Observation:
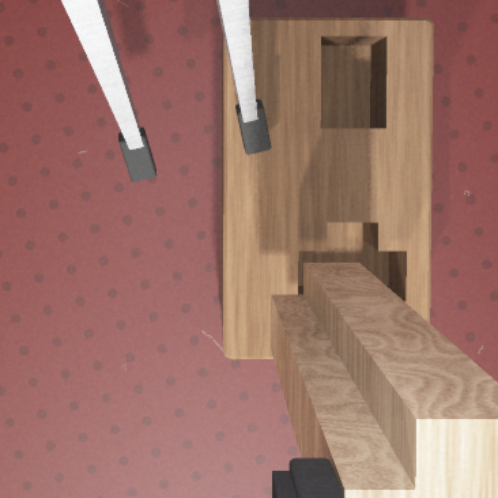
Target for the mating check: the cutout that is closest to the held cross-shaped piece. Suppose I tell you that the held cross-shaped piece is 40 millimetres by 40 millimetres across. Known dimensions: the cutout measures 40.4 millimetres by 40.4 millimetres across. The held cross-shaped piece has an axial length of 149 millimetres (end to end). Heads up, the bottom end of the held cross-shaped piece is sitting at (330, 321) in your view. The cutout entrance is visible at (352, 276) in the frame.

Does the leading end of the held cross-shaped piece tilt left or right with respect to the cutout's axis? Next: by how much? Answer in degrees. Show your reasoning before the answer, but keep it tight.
Leading end at (330, 321)
50 mm back along its center line: (357, 363)
If it were straight, that would be at (357, 363)
The difference has a component of 0.4 px right
At about 3.66 px/mm, that's 0.4 / 3.66 = 0.1 mm
Its tail end leans asin(0.1 / 50) = 0° that way
Answer: 0 degrees
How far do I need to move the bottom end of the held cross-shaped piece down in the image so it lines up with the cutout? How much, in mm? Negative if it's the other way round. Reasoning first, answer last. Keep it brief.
Leading end at (330, 321), cutout at (352, 276)
Gap along the axis ≈ 32.0 mm
Pushed straight in, it lands at (318, 302)
Its miss has a component of 26.0 px down in the image
Scale that way ≈ 2.66 px/mm
Offset = 26.0 / 2.66 = 9.8 mm
Answer: -9.8
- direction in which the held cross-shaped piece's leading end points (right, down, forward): [0.00, -0.04, 1.00]
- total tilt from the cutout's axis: 0 degrees
